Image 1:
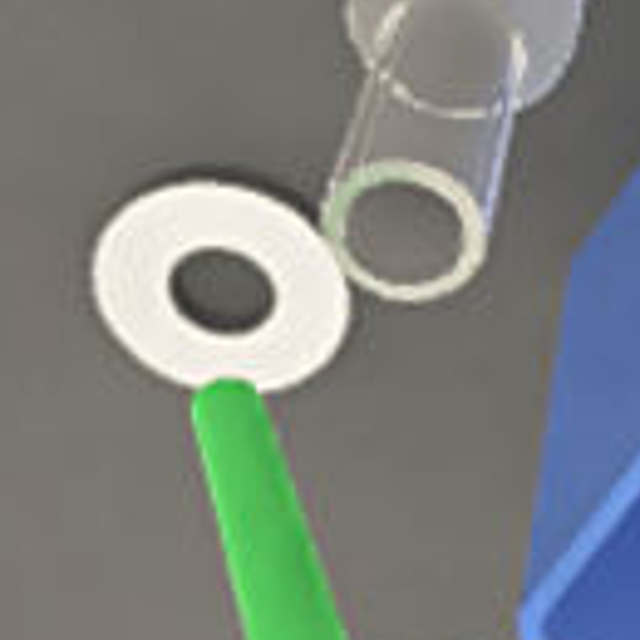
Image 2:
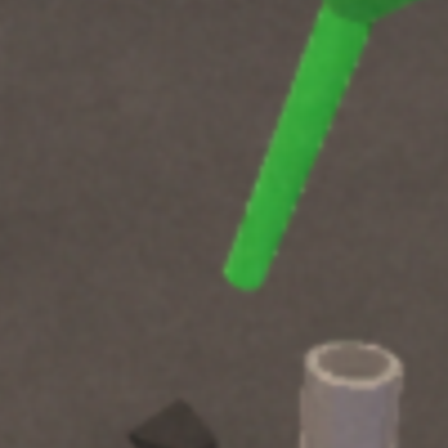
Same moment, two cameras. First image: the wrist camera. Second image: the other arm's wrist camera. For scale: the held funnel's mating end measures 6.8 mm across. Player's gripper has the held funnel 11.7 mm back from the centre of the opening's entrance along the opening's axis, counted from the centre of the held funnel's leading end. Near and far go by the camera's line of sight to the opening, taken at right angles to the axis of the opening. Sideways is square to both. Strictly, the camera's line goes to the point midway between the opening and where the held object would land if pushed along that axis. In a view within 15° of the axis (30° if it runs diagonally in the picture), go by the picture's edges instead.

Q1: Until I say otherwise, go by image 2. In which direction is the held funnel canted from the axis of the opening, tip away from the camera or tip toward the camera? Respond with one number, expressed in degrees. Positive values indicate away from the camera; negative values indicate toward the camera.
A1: 13.5
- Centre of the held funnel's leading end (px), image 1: [226, 404]
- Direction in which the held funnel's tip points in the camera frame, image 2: [-0.25, 0.80, 0.55]
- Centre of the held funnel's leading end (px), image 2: [243, 276]

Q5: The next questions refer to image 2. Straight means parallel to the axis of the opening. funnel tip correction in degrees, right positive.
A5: 15.9

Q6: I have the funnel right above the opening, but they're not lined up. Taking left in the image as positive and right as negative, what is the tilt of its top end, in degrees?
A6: -15.9°

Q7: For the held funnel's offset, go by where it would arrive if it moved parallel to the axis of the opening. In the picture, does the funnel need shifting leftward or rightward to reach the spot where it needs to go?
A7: It needs shifting rightward.

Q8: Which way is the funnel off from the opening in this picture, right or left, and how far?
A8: Left, 15.7 mm
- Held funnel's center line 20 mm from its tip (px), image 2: [288, 164]
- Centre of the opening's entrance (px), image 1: [403, 234]

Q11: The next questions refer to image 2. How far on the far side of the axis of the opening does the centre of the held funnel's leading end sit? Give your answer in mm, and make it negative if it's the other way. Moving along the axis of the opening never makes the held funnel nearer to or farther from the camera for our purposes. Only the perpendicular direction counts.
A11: 0.7

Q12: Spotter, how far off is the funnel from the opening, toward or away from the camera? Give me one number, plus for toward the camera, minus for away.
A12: -0.7 mm
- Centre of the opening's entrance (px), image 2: [353, 362]
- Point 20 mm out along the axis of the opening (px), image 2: [361, 229]
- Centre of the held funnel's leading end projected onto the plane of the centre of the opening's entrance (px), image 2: [240, 352]
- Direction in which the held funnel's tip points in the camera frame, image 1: [-0.39, -0.56, 0.73]
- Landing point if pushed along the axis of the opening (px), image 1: [255, 322]
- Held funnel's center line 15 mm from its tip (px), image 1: [260, 518]

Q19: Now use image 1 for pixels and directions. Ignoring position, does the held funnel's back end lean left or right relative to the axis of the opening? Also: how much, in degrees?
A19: 19.7° right
